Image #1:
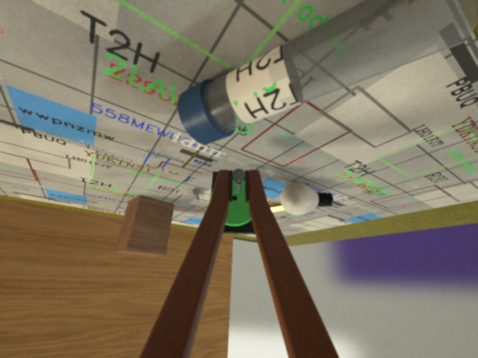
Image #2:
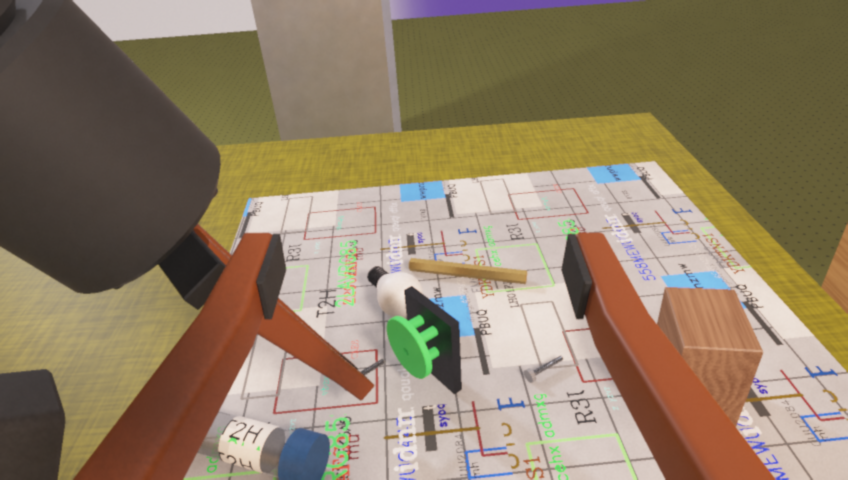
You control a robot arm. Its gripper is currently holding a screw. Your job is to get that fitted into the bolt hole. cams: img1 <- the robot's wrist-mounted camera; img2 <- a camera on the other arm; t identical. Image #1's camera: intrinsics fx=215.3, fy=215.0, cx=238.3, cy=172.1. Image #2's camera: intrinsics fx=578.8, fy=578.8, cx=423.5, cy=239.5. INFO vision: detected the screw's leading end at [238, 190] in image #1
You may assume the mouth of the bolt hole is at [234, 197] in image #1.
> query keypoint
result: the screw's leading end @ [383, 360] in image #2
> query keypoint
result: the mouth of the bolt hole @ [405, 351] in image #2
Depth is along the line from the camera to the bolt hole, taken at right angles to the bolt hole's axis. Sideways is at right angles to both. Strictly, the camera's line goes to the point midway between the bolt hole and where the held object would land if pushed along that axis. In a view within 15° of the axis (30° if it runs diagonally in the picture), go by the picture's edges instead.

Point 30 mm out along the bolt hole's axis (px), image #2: [354, 382]
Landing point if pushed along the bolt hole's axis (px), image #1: [238, 197]
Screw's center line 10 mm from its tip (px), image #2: [366, 371]
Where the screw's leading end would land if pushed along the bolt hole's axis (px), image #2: [402, 349]
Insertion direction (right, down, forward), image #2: [0.78, -0.39, 0.48]
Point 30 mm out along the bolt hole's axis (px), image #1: [233, 178]
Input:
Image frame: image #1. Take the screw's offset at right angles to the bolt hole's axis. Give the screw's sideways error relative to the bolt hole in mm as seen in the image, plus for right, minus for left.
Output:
+3 mm
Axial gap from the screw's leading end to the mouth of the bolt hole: 12 mm
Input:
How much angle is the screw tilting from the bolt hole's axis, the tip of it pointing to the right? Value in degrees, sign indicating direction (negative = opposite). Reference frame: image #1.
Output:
0
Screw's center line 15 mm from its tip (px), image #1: [238, 180]
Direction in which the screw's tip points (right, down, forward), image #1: [0.00, 0.45, 0.89]
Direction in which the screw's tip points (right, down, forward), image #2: [0.78, -0.39, 0.48]
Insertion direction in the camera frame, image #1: [0.00, 0.45, 0.89]
